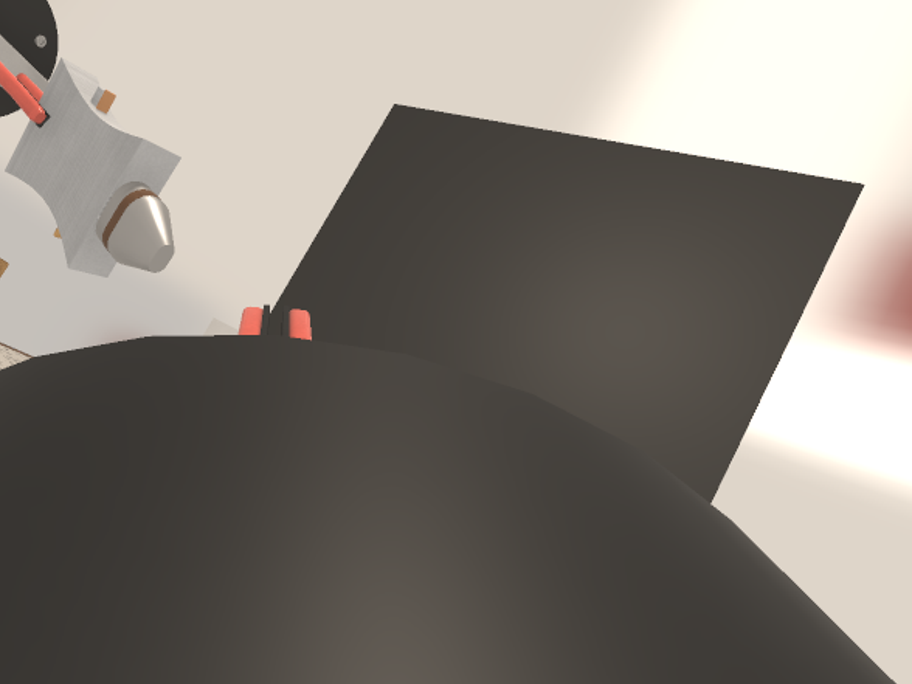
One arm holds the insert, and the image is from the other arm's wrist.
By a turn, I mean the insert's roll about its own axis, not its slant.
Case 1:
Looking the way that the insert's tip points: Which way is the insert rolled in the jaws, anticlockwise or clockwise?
Clockwise
